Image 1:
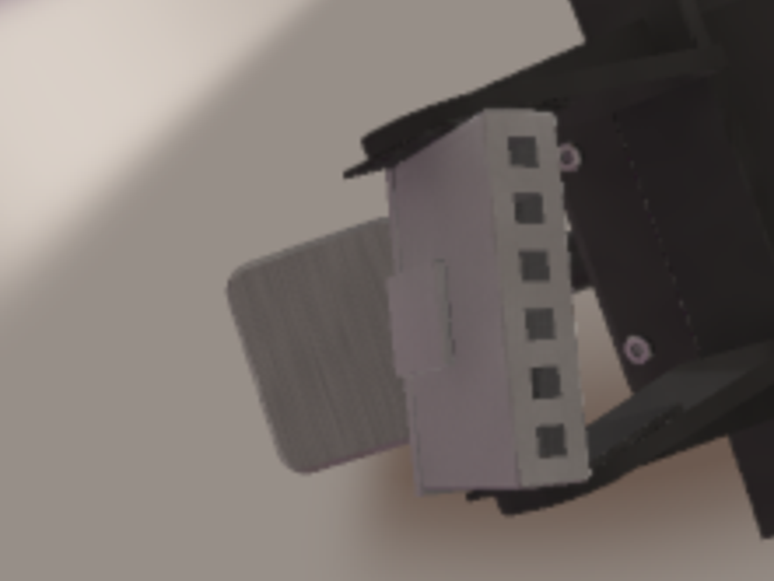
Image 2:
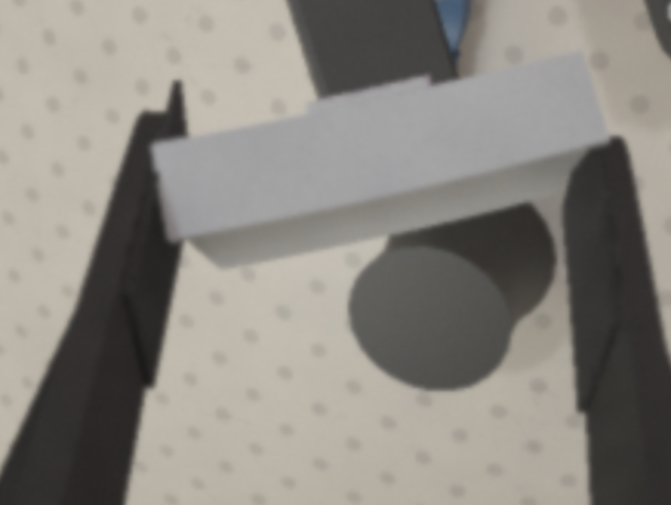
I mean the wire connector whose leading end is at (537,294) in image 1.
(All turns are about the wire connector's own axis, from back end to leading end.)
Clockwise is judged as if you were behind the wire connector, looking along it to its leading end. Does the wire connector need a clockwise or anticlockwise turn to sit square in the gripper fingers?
Clockwise
